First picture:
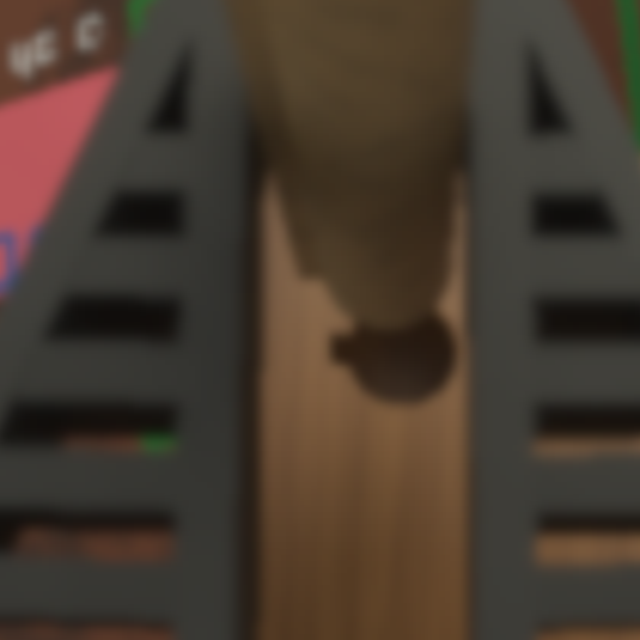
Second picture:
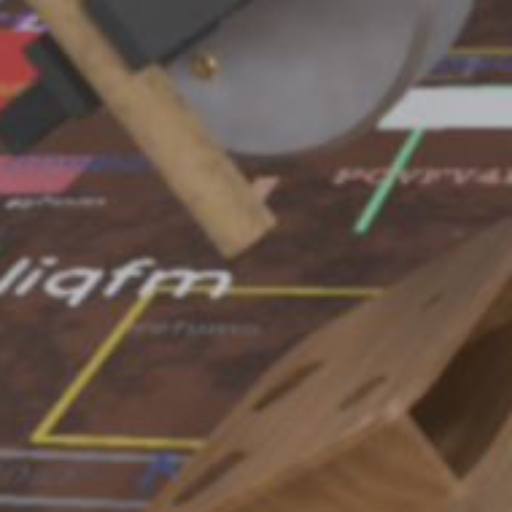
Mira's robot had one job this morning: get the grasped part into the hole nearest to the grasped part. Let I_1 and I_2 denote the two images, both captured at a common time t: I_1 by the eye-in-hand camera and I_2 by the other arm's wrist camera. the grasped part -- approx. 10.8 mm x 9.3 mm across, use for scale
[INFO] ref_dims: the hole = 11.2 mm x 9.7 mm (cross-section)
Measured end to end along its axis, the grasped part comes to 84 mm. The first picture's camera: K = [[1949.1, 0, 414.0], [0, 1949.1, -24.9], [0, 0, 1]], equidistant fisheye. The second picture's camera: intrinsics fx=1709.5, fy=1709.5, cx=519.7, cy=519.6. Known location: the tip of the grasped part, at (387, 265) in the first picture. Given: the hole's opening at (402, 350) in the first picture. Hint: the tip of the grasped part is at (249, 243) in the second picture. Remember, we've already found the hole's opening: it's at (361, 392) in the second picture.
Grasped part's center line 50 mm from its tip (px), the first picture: (372, 29)
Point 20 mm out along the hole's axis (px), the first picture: (400, 305)
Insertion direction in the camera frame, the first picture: [0.00, 0.36, 0.93]
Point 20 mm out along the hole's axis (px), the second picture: (288, 298)
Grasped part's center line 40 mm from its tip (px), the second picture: (89, 35)
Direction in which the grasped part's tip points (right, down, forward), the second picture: [0.57, 0.76, 0.31]
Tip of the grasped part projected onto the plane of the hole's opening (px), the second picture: (363, 392)
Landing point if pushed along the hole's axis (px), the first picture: (391, 343)
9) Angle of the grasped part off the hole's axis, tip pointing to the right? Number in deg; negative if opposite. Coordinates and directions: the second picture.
0
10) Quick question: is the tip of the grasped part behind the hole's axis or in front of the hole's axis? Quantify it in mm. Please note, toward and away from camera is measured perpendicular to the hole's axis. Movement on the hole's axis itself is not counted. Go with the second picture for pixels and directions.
In front, 1 mm
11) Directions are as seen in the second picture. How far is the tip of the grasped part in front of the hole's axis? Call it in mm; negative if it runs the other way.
1
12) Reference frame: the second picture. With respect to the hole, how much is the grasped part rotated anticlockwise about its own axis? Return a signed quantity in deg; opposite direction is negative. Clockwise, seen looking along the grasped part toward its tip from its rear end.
2
